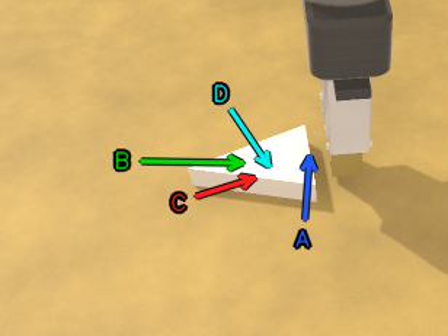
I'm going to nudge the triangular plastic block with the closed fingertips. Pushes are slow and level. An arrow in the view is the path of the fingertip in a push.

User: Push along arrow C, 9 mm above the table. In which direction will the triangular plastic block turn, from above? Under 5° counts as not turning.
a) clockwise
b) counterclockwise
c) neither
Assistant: a
